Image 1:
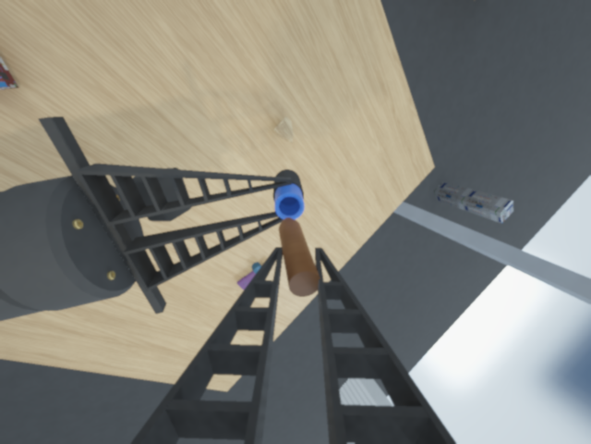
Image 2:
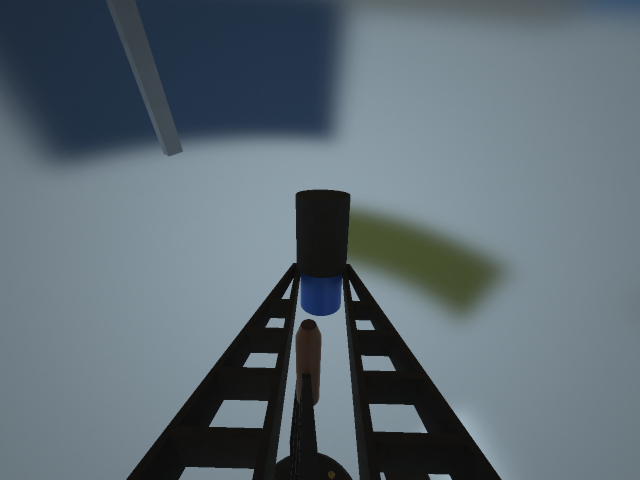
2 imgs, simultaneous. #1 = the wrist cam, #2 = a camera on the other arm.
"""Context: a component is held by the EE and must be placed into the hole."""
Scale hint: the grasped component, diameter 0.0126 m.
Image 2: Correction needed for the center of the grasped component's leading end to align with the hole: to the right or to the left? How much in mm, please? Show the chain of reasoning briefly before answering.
Tip at (308, 324), hole at (320, 304)
Gap along the axis ≈ 10.1 mm
Pushed straight in, it lands at (308, 306)
Its miss has a component of 12.0 px to the left
Scale that way ≈ 2.19 px/mm
Offset = 12.0 / 2.19 = 5.5 mm
Final answer: right, 5.5 mm
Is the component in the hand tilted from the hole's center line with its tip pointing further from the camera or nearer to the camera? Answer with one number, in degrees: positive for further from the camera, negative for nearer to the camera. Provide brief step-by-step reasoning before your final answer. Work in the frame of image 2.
Tip at (308, 324)
30 mm back along its center line: (308, 368)
If it were straight, that would be at (308, 373)
The difference has a component of 4.4 px further from the camera
At about 1.63 px/mm, that's 4.4 / 1.63 = 2.7 mm
Its tail end leans asin(2.7 / 30) = 5° that way, so its tip points nearer to the camera
Final answer: -5
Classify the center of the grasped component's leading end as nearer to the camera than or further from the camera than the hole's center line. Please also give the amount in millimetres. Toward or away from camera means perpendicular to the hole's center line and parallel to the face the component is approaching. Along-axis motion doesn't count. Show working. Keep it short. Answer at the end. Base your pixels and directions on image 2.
Image 2: tip at (308, 324), hole at (320, 304)
Image 1: tip at (288, 223), hole at (289, 207)
Let g be the gap along the axis, d the offset away from image 2's camera, and s the offset to the right in image 2
s ≈ -5.5 mm
In image 2 it looks 9.5 mm out along the axis: 0.82 g - 0.57 d - 0.02 s = 9.5
In image 1 it looks -1.8 mm across the axis (right is positive): 1.0 d - 0.04 s = -1.8
Solving: g = 10.0 mm, d = -2.0 mm
Final answer: nearer, 2.0 mm
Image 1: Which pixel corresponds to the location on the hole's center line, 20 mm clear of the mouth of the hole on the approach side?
(291, 222)
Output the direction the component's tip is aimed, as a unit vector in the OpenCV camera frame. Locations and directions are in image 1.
[-0.15, -0.44, 0.88]
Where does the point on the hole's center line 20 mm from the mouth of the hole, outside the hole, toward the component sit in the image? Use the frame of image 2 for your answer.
(319, 338)
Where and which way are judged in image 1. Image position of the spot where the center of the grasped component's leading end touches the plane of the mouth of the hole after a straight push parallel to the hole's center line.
(287, 215)
